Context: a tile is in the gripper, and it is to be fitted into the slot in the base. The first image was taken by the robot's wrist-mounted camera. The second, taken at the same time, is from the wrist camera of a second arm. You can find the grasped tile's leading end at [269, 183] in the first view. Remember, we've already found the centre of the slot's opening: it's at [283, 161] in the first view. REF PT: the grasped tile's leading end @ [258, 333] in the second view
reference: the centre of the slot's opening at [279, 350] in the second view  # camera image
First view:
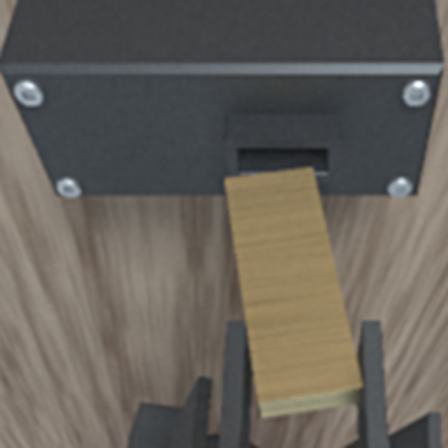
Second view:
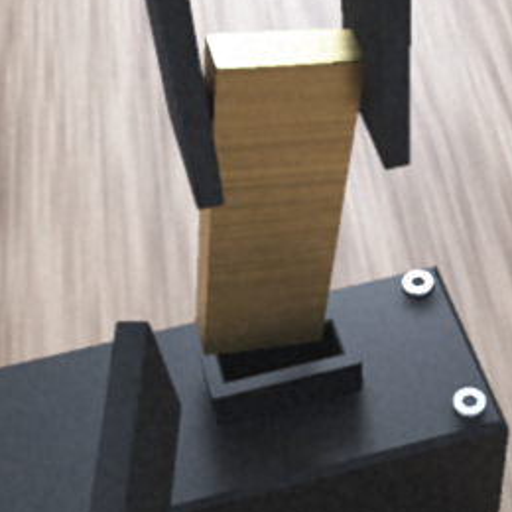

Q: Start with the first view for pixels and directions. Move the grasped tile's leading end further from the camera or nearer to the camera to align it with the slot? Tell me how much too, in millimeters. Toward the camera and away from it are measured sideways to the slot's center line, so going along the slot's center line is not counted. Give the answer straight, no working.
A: 0.6 mm nearer

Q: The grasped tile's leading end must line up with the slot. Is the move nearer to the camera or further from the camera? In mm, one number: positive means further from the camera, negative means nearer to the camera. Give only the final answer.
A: -0.6

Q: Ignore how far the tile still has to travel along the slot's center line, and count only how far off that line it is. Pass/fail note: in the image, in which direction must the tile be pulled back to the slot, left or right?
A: Right

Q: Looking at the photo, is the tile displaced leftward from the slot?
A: Yes

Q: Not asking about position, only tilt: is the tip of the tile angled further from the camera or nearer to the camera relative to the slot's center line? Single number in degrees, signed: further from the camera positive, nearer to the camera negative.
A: -1
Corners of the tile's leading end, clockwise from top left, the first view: [224, 177], [312, 166], [311, 188], [227, 199]
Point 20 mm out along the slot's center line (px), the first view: [281, 229]
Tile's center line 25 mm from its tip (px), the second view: [269, 222]
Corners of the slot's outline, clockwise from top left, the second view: [216, 348], [330, 320], [342, 353], [225, 381]
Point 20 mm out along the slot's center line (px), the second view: [267, 270]
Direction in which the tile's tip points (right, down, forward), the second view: [-0.17, 0.61, 0.78]
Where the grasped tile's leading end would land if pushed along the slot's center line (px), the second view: [262, 356]
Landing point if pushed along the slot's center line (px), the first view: [269, 163]
